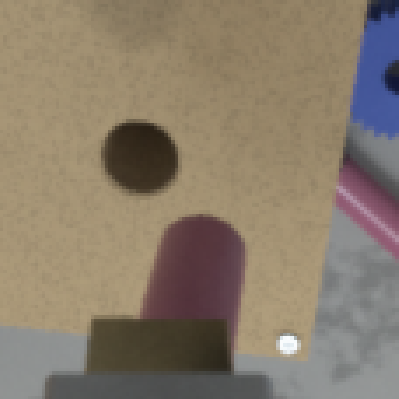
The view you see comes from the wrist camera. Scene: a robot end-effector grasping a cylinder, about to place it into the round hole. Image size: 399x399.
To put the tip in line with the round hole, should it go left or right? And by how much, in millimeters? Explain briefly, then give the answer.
Tip at (203, 249), round hole at (139, 158)
Gap along the axis ≈ 38.2 mm
Pushed straight in, it lands at (221, 163)
Its miss has a component of 80.0 px right
Scale that way ≈ 4.54 px/mm
Offset = 80.0 / 4.54 = 17.6 mm
Answer: 17.6 mm left
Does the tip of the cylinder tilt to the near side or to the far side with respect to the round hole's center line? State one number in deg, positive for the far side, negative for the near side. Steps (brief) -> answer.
If it were straight, the cylinder would be seen about 30° from end-on
It's seen about 30° from end-on
Its back end leans 30 - 30 = 0°
Answer: 0
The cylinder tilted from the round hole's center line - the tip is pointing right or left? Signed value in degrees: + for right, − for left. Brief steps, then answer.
Tip at (203, 249)
20 mm back along its center line: (191, 306)
If it were straight, that would be at (191, 306)
The difference has a component of 0.0 px left
At about 5.75 px/mm, that's 0.0 / 5.75 = 0.0 mm
Its back end leans asin(0.0 / 20) = 0° that way
Answer: 0
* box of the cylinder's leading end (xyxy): [169, 218, 238, 279]
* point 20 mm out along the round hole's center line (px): (124, 200)
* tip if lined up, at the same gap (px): (108, 243)
